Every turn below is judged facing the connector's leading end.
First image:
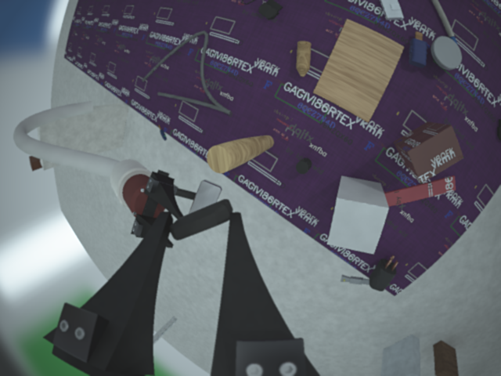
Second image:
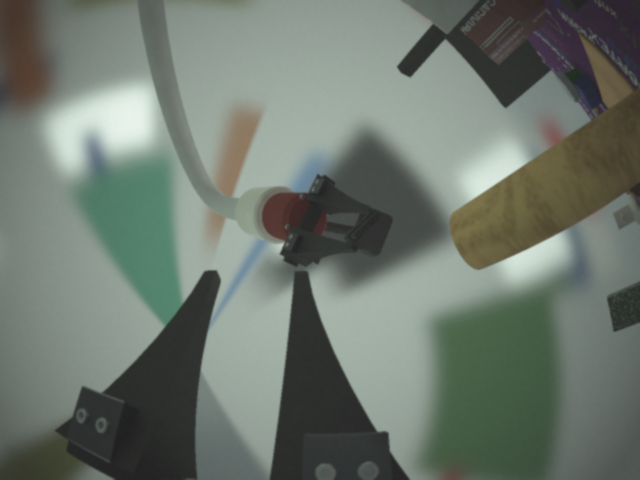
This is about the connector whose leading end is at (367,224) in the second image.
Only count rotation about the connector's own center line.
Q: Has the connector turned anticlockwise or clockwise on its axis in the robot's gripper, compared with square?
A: Clockwise
